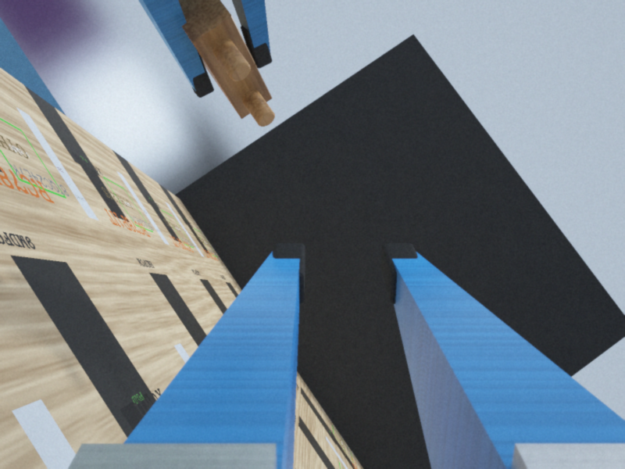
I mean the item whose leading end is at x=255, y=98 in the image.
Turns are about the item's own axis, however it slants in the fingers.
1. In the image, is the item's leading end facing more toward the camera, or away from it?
Toward

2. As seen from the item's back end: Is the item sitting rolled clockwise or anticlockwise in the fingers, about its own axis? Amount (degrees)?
11.6° clockwise

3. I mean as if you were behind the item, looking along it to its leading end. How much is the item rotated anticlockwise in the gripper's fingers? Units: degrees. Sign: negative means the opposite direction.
-11.6
